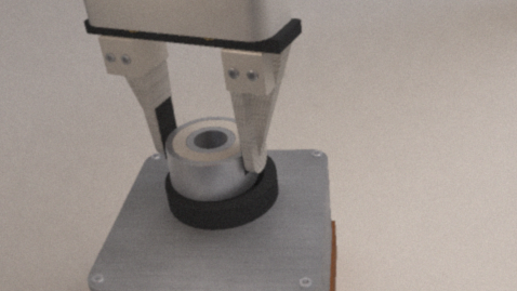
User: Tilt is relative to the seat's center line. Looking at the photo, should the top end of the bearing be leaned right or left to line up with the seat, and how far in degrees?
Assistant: Left, 2.7°
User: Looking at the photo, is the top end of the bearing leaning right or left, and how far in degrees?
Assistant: Right, 2.7°
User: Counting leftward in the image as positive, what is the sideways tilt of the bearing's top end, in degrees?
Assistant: -2.7°
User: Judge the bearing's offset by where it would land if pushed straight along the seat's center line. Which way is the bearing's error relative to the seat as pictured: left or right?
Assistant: Left
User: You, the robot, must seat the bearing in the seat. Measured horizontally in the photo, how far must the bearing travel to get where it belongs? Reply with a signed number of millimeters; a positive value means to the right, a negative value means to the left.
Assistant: +2.5 mm
